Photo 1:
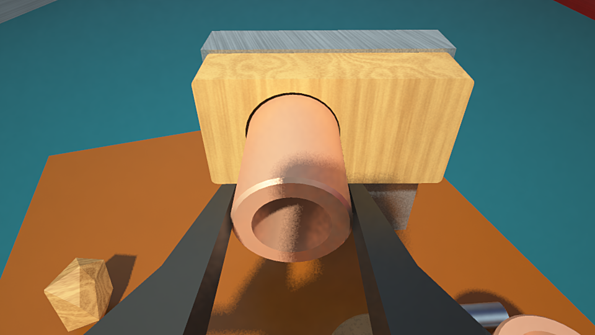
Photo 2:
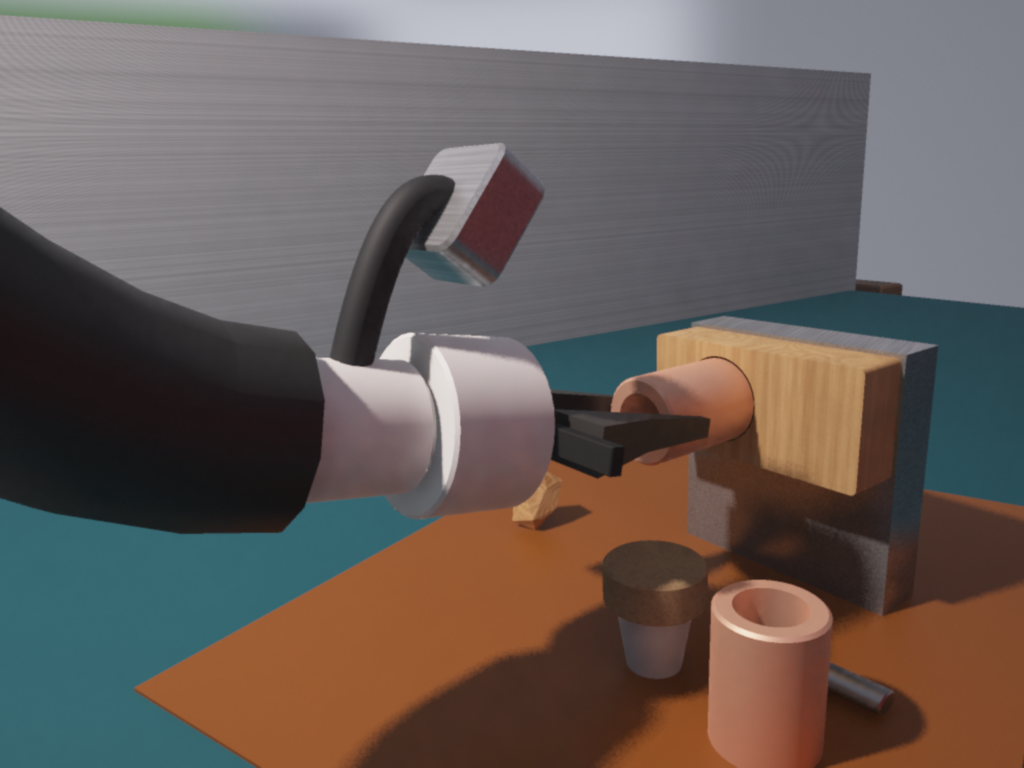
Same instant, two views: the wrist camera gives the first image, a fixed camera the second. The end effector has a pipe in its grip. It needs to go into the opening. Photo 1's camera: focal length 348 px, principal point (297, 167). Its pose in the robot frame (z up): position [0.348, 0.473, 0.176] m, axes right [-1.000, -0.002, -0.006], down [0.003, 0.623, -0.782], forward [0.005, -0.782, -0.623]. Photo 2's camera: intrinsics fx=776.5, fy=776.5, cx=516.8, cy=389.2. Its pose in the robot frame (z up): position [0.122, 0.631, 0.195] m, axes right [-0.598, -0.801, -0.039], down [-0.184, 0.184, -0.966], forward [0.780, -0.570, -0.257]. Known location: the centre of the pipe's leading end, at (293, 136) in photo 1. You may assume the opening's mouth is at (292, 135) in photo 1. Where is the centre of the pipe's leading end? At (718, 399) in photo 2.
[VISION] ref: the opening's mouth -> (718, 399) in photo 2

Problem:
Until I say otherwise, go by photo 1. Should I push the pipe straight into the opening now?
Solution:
Yes. It's lined up and straight, so push it straight in.
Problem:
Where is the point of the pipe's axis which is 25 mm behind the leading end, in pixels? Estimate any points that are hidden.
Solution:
(292, 172)
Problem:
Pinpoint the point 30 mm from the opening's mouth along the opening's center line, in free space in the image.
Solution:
(291, 180)
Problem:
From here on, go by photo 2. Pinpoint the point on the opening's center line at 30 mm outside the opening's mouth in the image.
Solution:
(675, 411)
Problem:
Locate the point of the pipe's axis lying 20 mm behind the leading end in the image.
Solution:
(690, 407)
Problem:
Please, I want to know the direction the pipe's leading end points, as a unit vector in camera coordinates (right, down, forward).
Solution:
[0.80, -0.18, 0.57]
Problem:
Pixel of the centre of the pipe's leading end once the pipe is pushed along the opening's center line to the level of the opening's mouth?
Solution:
(718, 399)
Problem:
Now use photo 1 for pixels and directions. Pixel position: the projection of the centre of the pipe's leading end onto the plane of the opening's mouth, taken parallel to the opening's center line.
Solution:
(293, 135)
